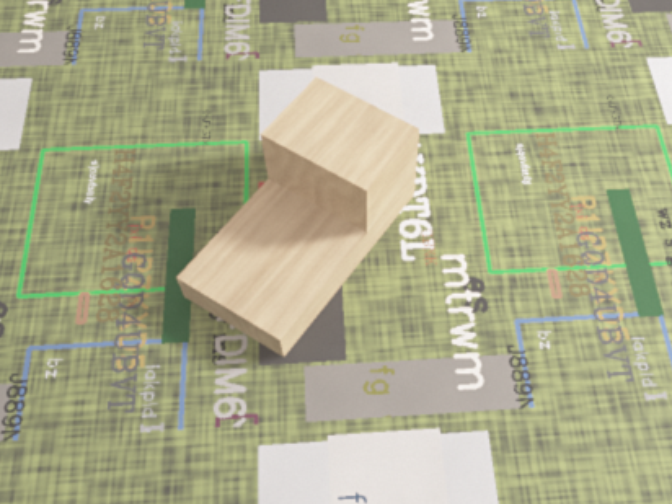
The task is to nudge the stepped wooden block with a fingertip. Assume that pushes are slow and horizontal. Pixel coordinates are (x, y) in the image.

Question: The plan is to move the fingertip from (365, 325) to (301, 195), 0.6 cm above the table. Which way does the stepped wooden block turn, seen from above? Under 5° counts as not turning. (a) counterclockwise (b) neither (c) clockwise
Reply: c
